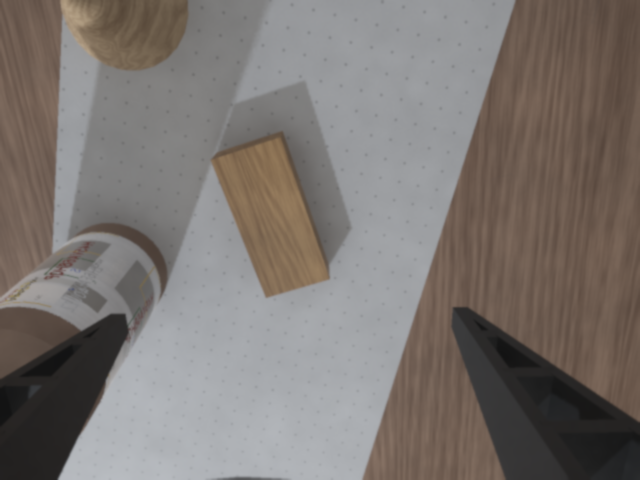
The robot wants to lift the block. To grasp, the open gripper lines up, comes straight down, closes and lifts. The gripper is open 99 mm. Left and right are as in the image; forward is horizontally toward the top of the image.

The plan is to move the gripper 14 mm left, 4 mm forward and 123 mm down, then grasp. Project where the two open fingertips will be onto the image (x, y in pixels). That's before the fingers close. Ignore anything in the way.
[176, 194] and [368, 191]

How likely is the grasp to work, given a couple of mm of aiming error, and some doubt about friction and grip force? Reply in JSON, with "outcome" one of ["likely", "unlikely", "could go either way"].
{"outcome": "likely"}

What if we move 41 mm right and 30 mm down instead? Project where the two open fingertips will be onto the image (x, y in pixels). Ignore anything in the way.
[271, 279] and [547, 274]

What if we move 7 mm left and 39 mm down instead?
[142, 270] and [408, 265]

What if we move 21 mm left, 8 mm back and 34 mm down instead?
[102, 296] and [370, 291]

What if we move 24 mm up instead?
[97, 369] and [473, 362]

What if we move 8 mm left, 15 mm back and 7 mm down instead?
[116, 352] and [419, 346]

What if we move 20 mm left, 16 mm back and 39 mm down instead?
[115, 309] and [373, 304]

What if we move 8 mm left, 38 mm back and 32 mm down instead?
[146, 366] and [402, 361]

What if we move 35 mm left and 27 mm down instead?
[51, 284] and [333, 279]
